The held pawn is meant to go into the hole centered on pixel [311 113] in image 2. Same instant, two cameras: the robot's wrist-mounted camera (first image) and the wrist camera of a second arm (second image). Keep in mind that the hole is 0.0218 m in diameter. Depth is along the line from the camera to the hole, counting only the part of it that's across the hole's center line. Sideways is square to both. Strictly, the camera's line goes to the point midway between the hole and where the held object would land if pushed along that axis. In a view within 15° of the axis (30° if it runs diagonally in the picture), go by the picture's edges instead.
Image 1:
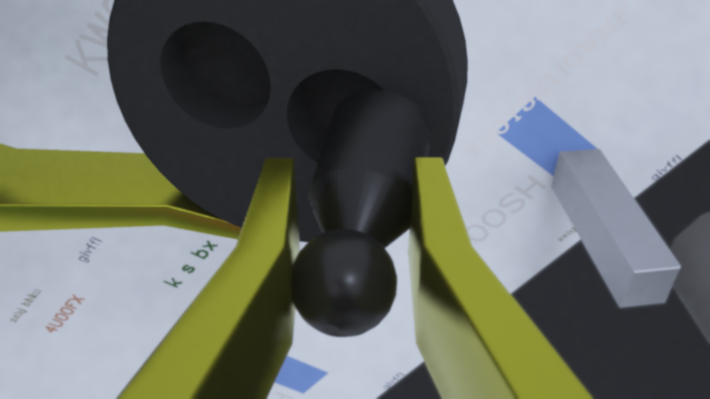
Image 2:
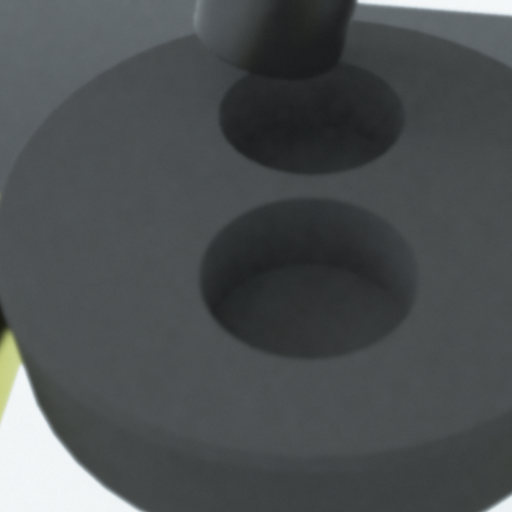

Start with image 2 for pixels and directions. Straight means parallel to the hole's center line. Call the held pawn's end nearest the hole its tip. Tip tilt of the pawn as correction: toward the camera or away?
As correction, the tip should be tilted 4.7° away from the camera.

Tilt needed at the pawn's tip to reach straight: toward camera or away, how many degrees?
Away, 4.7°

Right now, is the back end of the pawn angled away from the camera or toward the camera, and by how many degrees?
Away from the camera, 4.7 degrees

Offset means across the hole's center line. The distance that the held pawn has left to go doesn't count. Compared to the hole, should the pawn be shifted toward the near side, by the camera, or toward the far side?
Toward the near side, 7.4 mm.

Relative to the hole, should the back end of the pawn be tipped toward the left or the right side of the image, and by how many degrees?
Toward the left side, 13.9 degrees

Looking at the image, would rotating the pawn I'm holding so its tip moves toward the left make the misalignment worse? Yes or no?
Yes

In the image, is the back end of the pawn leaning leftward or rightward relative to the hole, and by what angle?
Rightward, 13.9°

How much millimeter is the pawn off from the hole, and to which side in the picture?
5.1 mm to the left

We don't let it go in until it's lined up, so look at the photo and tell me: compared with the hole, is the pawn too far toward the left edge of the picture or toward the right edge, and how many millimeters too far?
Toward the left edge, 5.1 mm
